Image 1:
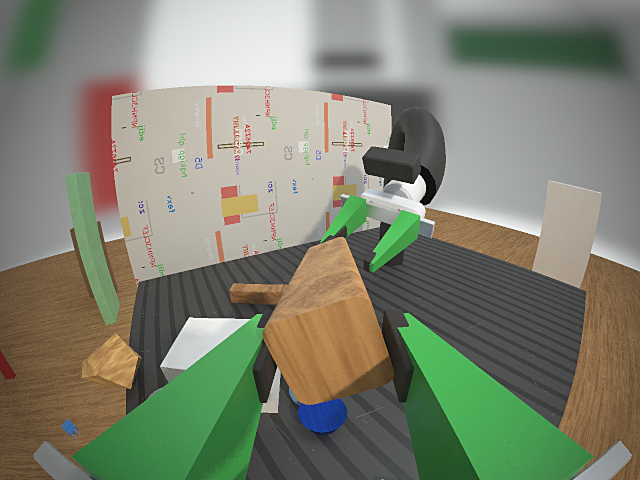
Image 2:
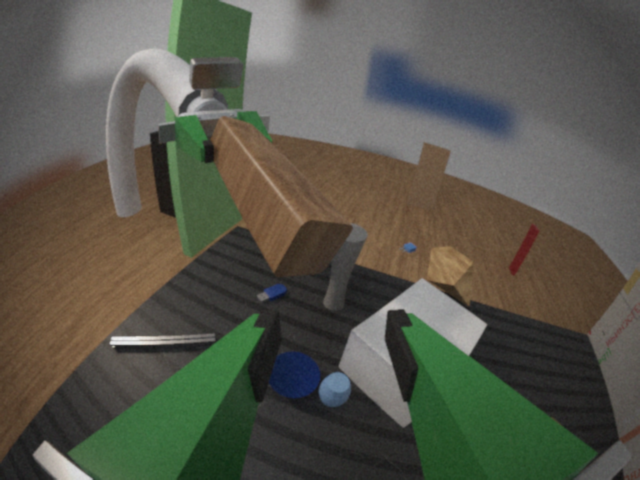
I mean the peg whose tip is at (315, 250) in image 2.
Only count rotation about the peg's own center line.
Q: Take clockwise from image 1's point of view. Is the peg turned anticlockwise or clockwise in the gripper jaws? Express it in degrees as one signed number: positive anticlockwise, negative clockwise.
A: +19.7
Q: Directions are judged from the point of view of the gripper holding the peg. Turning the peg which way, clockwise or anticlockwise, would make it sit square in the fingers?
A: clockwise
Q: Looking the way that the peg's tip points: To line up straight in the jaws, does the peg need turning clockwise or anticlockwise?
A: clockwise
